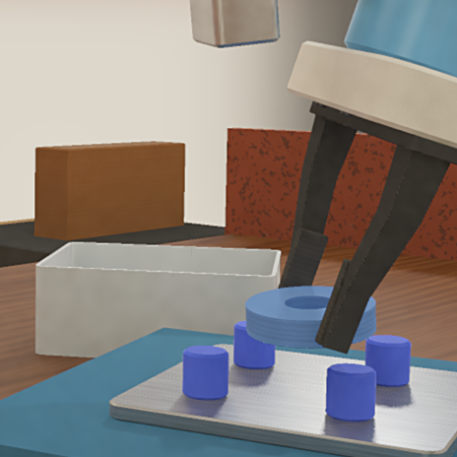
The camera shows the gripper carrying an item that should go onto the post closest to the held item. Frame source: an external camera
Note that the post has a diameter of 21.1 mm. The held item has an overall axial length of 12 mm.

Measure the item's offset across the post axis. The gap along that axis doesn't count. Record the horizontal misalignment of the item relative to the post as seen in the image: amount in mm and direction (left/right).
17.7 mm left
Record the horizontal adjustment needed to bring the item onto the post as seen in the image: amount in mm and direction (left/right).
17.7 mm right
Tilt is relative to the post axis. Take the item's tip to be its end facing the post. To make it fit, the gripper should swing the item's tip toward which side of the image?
Left
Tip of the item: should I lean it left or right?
Left.
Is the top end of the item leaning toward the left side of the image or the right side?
Left side
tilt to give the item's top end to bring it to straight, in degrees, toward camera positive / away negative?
-5°
